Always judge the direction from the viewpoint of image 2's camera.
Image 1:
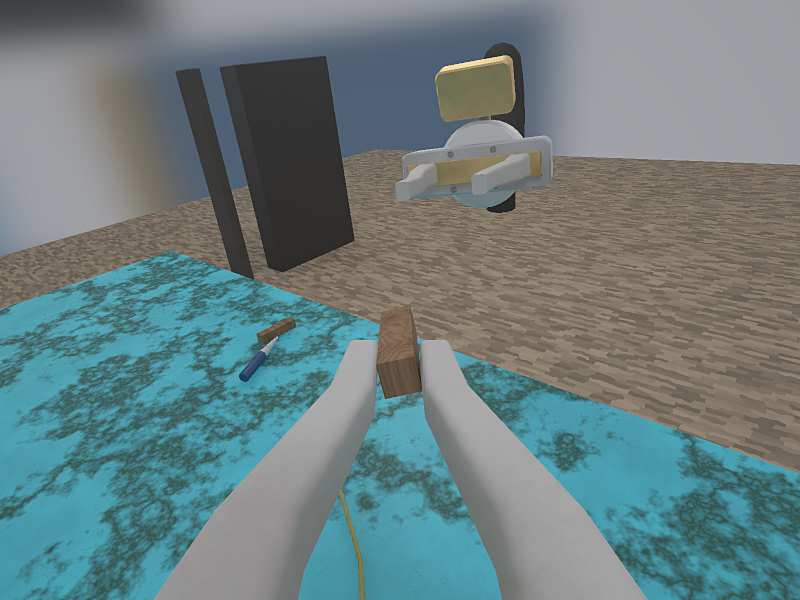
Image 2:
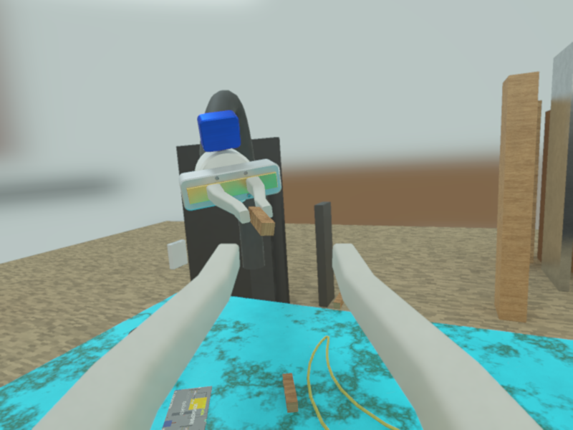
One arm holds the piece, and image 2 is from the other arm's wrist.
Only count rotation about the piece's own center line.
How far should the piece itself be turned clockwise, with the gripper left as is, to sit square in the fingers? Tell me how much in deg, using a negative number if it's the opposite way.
-13
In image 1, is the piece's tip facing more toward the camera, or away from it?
Away
